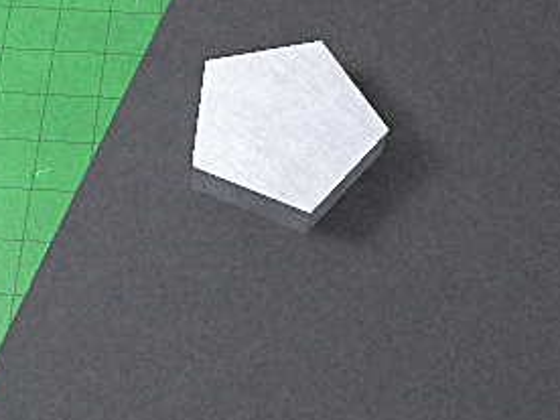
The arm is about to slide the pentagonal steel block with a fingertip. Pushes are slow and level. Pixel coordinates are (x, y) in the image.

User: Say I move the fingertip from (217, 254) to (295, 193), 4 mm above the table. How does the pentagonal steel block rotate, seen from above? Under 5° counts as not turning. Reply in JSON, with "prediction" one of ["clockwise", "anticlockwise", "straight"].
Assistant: {"prediction": "anticlockwise"}
